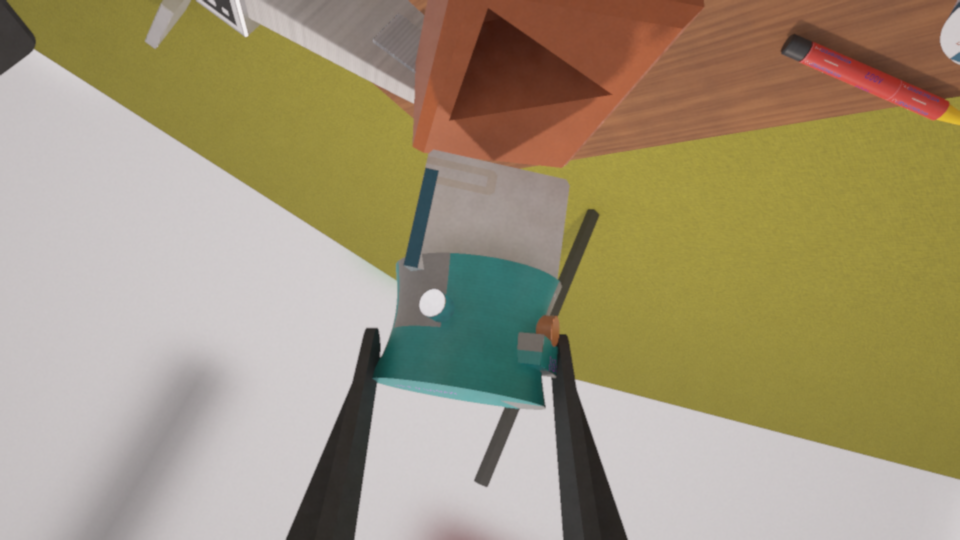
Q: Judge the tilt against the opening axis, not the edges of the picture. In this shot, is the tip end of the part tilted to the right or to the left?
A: It's tilted to the right.

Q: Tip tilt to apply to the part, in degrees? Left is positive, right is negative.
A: +9°

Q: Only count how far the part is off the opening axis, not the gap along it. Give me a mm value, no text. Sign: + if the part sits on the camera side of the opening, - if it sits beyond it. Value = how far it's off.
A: -23.5

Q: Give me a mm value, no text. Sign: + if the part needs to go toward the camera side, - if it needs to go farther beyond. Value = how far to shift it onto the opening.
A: 23.5

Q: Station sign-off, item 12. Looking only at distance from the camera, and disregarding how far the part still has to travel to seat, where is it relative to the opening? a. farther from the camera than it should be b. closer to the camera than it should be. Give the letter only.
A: a

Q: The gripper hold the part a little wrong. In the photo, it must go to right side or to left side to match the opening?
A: Right side

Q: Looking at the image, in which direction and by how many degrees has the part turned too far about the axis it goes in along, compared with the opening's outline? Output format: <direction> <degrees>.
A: counterclockwise 35

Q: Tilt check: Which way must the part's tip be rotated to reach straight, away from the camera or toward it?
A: The tip must be rotated 3° toward the camera.

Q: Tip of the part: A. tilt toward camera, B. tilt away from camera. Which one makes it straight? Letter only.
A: A
